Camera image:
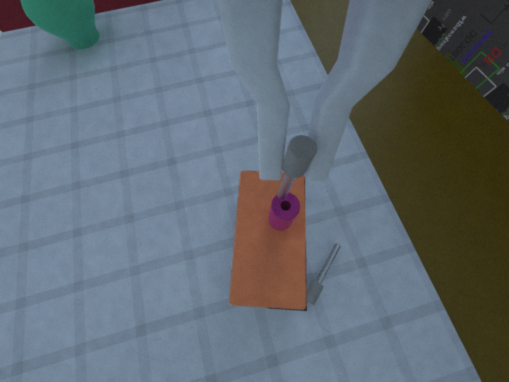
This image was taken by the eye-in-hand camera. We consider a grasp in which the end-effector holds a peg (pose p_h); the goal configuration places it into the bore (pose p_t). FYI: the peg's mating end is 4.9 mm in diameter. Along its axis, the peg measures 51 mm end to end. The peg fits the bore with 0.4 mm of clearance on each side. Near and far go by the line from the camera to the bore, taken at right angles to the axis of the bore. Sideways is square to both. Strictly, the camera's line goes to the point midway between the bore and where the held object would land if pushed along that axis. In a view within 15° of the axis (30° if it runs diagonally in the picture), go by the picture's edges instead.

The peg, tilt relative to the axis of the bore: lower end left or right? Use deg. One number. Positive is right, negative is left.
-2.4
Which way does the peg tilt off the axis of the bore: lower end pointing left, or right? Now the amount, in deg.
left, 2.4°
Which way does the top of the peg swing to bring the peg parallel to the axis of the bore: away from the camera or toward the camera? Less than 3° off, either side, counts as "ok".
ok
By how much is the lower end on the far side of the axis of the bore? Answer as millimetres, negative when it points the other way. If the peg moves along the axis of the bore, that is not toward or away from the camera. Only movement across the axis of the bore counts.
3
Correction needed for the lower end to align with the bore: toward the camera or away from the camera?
toward
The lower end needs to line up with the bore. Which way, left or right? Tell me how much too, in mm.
right, 4 mm
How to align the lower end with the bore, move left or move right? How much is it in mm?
right, 4 mm
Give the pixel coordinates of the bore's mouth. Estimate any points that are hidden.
[285, 205]
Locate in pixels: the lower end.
[281, 195]
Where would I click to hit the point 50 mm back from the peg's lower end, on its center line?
[302, 148]
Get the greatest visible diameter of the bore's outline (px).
11 px
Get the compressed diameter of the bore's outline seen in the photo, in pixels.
10 px
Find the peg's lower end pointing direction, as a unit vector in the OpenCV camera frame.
[-0.03, 0.34, 0.94]
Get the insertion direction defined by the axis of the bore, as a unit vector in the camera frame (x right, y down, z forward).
[0.01, 0.33, 0.94]
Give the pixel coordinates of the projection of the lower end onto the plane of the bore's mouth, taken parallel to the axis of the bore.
[280, 198]
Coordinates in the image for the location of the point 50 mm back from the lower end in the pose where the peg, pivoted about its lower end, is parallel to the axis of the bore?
[295, 148]
